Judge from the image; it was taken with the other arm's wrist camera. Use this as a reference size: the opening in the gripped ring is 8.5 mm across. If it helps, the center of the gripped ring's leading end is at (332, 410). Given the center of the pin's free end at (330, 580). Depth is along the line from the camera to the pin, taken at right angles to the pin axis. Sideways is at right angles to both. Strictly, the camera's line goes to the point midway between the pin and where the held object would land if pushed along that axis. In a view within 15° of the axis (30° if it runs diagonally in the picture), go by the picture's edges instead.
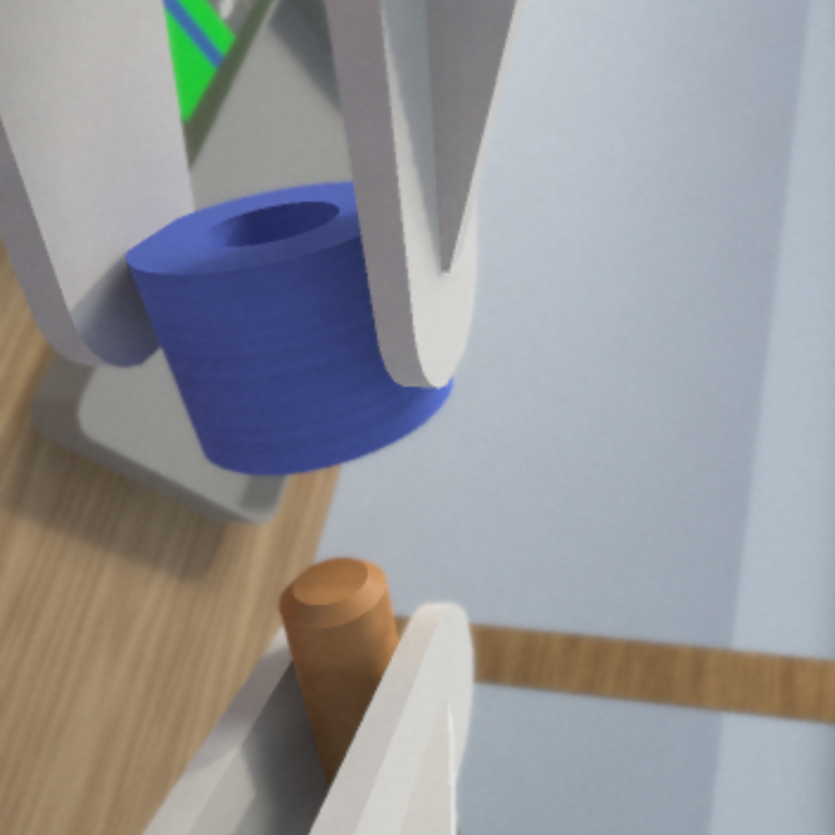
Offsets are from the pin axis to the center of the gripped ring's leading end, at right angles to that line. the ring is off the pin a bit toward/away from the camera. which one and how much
away, 7.2 mm

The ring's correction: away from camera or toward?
Toward the camera.

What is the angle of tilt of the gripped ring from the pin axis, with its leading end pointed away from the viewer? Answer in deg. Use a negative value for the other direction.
-4.2

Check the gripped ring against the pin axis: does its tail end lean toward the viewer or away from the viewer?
away

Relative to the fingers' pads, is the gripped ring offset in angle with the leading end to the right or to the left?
right

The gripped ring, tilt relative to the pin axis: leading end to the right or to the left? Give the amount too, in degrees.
right, 4.8°
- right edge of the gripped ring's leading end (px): (451, 375)
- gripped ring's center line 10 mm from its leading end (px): (291, 283)
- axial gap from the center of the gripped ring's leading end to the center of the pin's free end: 9.3 mm
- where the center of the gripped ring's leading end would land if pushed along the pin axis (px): (354, 513)
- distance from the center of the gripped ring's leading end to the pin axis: 7.6 mm
